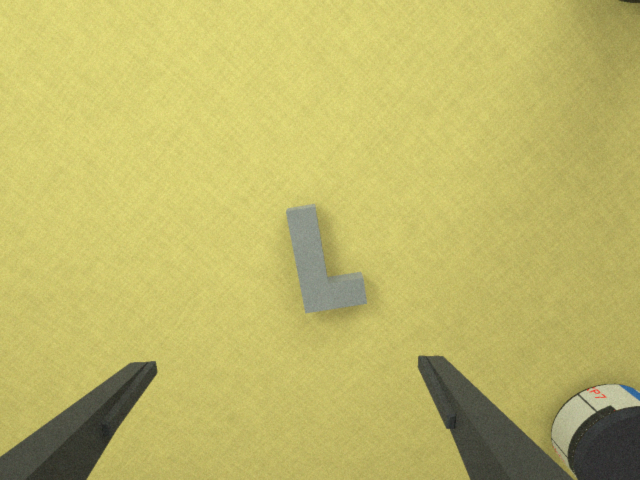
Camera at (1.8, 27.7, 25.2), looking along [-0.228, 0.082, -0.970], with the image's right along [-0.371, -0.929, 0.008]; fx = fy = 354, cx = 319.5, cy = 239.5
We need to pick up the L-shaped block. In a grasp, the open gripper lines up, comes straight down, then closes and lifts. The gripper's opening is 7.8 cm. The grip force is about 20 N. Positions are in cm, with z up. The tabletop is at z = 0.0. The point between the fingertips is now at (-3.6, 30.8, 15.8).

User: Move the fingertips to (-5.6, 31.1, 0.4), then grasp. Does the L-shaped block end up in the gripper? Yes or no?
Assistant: Yes

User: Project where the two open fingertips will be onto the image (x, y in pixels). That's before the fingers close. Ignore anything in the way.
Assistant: (258, 267) and (363, 265)

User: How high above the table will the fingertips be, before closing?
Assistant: 0.4 cm
